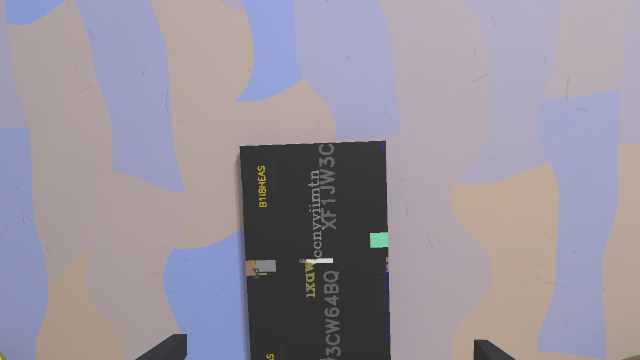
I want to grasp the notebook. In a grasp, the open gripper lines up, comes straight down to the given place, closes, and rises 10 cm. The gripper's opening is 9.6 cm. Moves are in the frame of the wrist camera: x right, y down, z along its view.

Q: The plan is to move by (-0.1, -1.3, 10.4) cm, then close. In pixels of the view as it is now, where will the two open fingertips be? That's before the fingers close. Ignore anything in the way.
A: (240, 252) and (406, 254)

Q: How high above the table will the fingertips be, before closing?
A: 0.8 cm

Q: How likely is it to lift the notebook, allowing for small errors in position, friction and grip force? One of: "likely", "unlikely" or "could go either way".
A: could go either way

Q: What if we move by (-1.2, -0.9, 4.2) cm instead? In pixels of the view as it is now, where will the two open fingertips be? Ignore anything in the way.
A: (188, 286) and (409, 290)

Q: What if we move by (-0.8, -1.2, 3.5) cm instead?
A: (193, 283) and (423, 287)

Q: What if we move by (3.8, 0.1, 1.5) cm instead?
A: (302, 333) and (564, 338)

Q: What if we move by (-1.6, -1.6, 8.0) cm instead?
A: (203, 256) and (386, 258)

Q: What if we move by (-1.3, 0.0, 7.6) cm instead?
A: (207, 287) and (393, 290)
